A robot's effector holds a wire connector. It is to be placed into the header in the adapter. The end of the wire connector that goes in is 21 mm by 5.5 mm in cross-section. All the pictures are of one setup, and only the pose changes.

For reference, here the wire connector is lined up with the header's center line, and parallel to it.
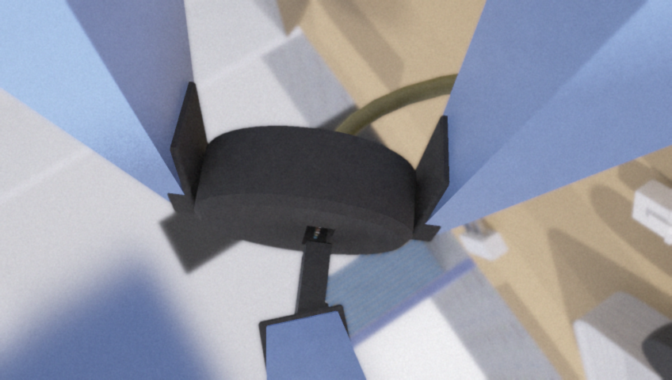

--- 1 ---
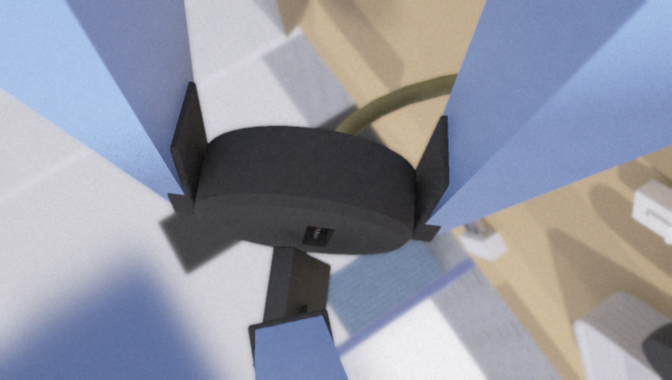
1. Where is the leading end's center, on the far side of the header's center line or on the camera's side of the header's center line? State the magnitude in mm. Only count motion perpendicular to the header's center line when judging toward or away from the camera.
Far side, 6.0 mm
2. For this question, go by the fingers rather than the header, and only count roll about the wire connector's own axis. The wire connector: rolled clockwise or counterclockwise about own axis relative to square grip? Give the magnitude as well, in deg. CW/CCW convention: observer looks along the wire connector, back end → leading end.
Counterclockwise, 30°
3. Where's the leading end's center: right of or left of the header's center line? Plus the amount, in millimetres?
Left, 2.5 mm
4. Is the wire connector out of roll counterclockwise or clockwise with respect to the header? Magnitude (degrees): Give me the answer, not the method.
Counterclockwise, 30°

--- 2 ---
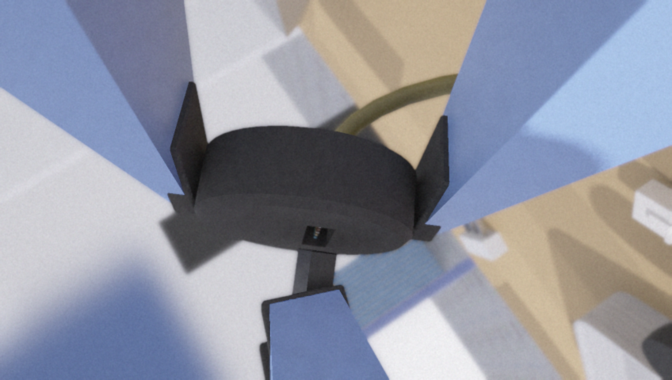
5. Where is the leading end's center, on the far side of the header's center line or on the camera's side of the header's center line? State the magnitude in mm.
Camera's side, 1.9 mm
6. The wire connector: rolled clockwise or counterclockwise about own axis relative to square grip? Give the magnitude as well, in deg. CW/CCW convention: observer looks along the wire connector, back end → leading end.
Clockwise, 7°
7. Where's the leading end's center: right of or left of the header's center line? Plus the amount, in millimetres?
Right, 0.1 mm
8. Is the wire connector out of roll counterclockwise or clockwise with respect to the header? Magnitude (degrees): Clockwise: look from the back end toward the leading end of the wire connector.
Clockwise, 7°

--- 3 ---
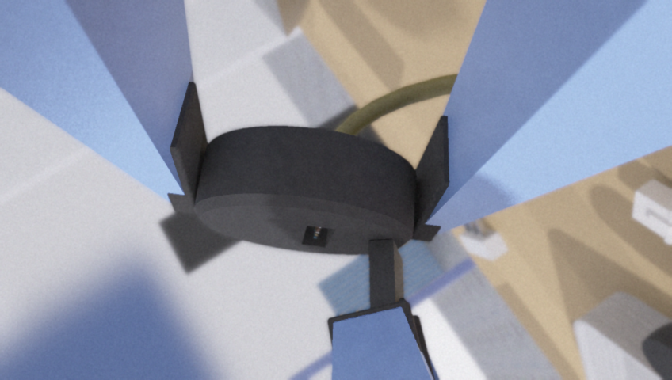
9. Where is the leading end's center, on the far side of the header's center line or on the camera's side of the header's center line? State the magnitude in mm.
Far side, 2.6 mm
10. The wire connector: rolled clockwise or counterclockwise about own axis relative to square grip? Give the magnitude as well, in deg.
0°
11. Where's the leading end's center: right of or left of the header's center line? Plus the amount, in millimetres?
Right, 16.6 mm
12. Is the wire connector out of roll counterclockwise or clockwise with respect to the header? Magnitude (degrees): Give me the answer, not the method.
Counterclockwise, 20°

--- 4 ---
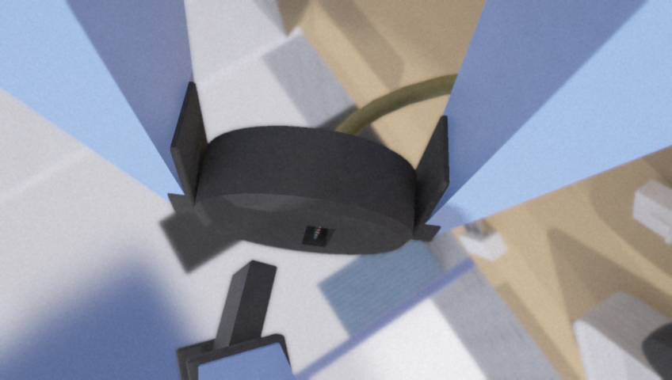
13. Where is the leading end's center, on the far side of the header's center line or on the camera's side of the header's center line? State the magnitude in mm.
Camera's side, 7.2 mm
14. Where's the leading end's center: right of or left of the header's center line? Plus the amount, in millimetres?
Left, 13.0 mm
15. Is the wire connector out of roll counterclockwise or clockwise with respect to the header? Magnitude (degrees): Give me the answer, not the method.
Clockwise, 14°

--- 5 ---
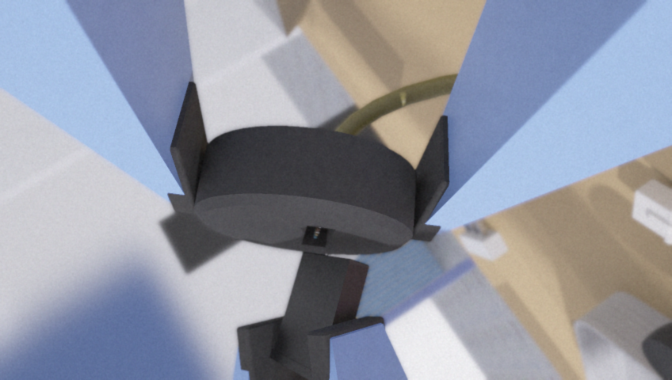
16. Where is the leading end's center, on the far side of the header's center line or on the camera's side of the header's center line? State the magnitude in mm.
Far side, 0.2 mm
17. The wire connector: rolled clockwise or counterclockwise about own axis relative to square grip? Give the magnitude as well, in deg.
Counterclockwise, 4°
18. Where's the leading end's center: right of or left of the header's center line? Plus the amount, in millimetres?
Right, 4.5 mm
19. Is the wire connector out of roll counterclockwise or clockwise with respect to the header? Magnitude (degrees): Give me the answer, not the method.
Clockwise, 28°
